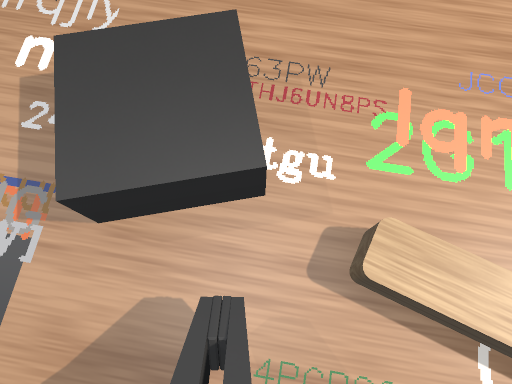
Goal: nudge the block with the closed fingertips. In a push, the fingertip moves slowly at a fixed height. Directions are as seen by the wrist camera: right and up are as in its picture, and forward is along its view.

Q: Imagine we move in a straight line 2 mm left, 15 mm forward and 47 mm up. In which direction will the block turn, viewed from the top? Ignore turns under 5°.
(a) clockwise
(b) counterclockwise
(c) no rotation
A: b
